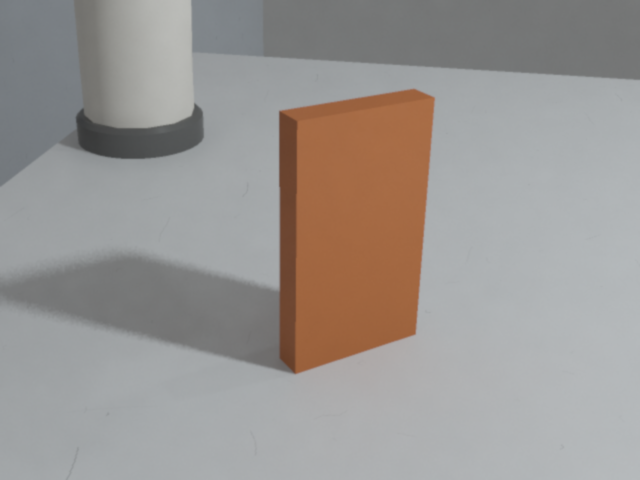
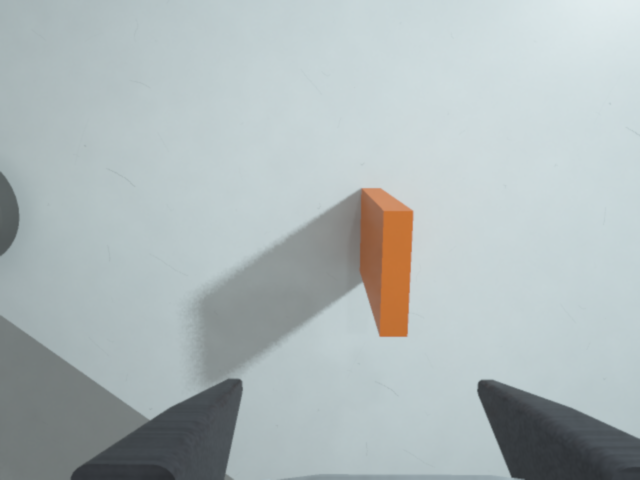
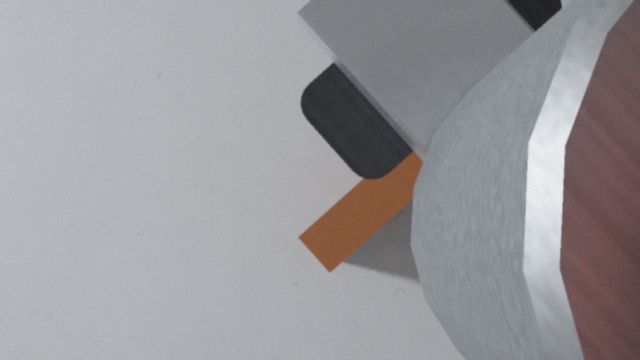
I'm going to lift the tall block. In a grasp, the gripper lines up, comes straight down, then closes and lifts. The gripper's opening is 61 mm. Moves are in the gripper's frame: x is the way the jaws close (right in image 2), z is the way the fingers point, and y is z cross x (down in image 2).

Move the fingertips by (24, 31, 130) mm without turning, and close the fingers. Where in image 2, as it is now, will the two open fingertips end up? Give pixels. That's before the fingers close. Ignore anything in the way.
(328, 308) and (433, 308)

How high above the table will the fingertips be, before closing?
77 mm

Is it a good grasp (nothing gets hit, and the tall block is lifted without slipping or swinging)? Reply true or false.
true
